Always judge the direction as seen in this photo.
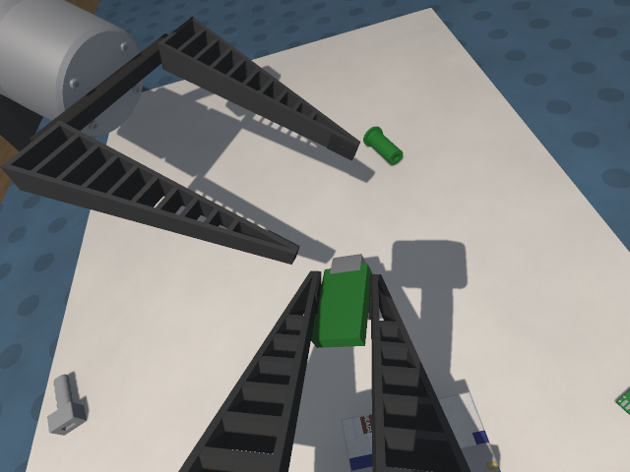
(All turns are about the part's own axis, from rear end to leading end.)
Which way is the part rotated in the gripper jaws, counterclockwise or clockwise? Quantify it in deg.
21° counterclockwise
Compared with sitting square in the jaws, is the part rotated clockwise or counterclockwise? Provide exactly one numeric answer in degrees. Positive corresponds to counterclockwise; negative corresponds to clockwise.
+21
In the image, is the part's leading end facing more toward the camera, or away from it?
away
